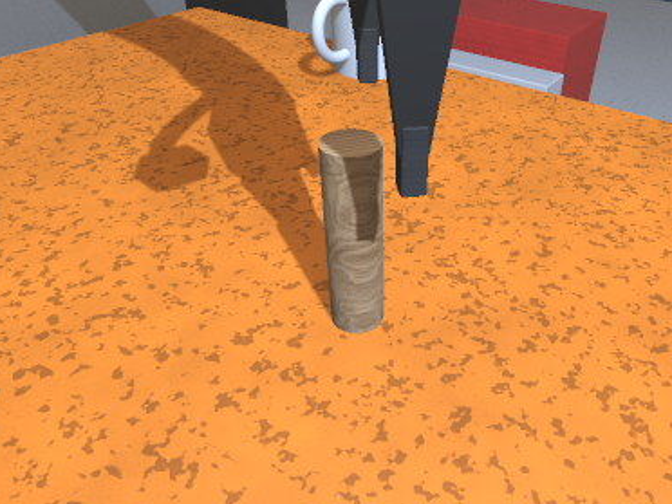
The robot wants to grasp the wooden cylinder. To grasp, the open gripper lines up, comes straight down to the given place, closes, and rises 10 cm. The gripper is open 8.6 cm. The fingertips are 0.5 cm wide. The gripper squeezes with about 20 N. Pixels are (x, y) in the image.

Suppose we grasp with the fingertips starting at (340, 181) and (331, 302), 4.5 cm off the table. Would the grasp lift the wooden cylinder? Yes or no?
Yes
